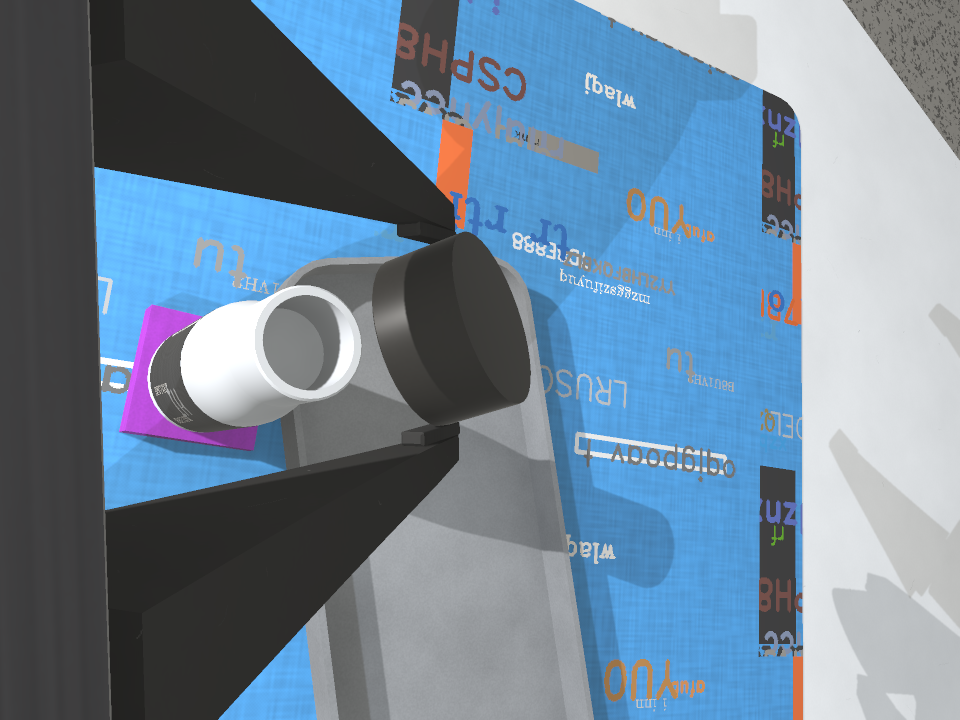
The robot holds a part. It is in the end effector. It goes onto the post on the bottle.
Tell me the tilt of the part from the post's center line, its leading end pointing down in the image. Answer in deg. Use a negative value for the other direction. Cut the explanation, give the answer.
2
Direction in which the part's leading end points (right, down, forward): [-0.89, 0.29, 0.34]
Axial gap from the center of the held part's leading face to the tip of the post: 46.7 mm
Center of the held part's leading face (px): (418, 342)
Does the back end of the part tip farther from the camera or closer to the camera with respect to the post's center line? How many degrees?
35° farther
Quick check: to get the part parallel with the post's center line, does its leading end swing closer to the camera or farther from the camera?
Farther
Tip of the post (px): (310, 342)
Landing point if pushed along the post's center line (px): (319, 369)
